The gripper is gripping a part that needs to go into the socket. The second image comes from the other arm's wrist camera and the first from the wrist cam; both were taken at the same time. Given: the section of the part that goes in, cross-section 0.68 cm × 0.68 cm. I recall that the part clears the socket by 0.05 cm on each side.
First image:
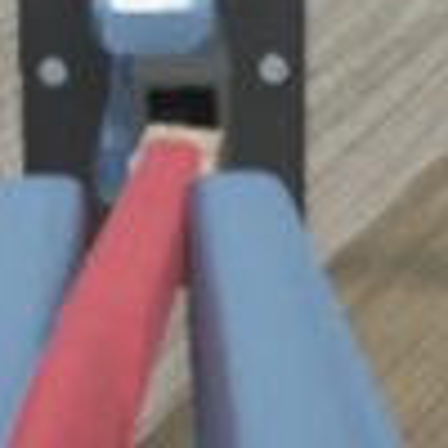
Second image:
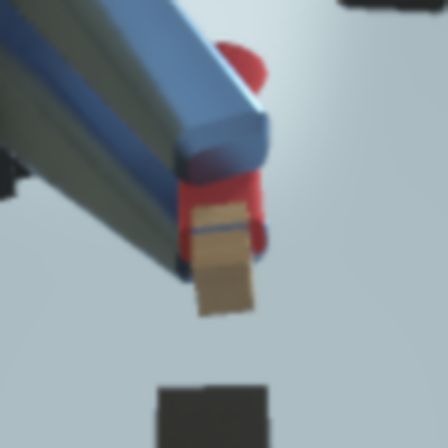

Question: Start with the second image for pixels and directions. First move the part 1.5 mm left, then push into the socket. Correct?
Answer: Not yet. Swing the part's tail end 6 degrees closer to the camera, pivoting on its tip. Twist it 6 degrees counterclockwise, as seen from its tail end. Then make that move, and push it straight in.
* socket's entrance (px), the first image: (181, 122)
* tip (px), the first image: (182, 162)
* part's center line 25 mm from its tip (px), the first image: (153, 235)
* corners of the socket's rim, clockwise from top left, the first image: (146, 88), (216, 87), (216, 156), (147, 156)
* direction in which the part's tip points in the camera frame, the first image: [0.13, -0.20, 0.97]
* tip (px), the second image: (224, 290)
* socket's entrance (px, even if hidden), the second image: (212, 425)
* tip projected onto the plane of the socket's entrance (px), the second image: (226, 425)
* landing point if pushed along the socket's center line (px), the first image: (181, 109)
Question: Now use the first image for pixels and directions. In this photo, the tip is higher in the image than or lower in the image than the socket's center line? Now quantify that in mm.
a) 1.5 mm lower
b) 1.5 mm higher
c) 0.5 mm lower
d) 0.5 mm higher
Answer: b
